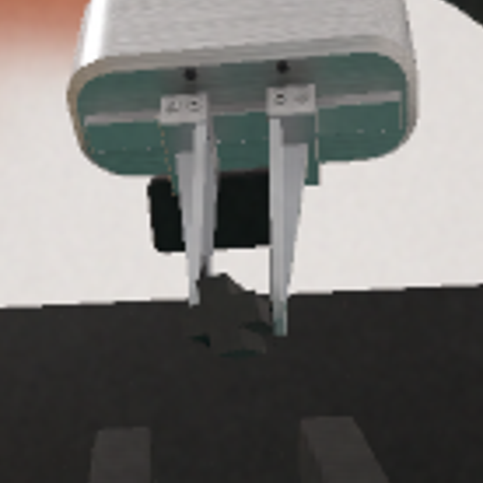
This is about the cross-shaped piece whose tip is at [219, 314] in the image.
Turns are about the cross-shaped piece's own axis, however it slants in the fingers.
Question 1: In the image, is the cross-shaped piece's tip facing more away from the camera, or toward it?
toward

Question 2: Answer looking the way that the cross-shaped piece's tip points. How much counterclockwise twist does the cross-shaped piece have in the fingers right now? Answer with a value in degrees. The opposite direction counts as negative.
-11

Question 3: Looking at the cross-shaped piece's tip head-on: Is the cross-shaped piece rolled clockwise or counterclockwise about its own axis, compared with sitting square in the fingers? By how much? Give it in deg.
counterclockwise, 11°

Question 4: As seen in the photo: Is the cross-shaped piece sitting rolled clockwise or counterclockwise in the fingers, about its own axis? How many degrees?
counterclockwise, 11°
